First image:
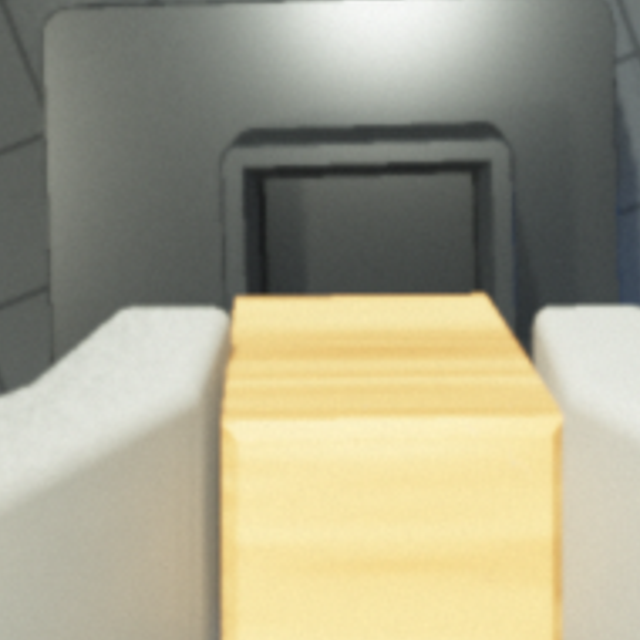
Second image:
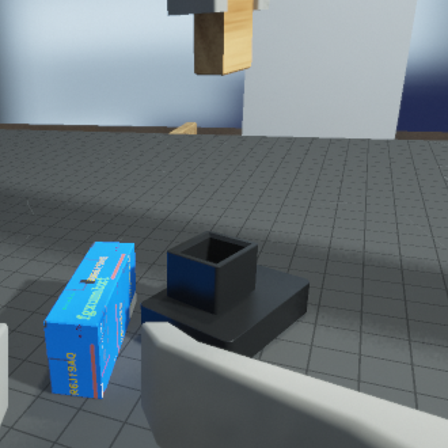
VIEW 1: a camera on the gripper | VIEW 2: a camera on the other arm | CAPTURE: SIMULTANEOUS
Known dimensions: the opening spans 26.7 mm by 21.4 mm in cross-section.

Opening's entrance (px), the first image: (369,265)
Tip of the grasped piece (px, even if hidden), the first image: (360,385)
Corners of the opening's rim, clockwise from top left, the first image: (257,181), (477,174), (482,350), (262,357)
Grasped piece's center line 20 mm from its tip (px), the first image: (373,443)
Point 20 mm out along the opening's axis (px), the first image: (368,292)
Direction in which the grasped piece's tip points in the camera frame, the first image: [-0.08, -0.01, 1.00]
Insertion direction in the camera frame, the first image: [-0.02, -0.02, 1.00]
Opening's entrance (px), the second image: (212,247)
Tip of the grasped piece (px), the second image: (222,71)
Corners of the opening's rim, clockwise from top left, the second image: (178,250), (209,234), (246,243), (215,261)
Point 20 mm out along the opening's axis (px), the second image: (213,208)
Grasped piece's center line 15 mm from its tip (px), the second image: (223,34)
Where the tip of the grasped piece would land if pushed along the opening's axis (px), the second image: (216,248)
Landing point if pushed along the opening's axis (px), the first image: (368,246)

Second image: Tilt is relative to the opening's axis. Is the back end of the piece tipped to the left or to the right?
left

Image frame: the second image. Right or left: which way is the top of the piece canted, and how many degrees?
Left, 2 degrees

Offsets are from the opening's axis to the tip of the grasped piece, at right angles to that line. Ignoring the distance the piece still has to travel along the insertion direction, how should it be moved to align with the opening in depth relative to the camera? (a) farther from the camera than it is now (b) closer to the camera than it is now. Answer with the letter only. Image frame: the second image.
a

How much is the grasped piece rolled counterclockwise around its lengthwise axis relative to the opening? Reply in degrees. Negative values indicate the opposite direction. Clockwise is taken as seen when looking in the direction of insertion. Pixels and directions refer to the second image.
-2

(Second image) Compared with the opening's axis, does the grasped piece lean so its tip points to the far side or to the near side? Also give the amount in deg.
3° to the far side

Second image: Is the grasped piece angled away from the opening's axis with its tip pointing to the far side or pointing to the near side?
Far side

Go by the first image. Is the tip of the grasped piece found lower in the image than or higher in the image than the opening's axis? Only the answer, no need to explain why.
Higher

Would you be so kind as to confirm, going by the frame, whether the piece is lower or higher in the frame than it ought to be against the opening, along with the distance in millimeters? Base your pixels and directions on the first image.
Higher, 2.4 mm
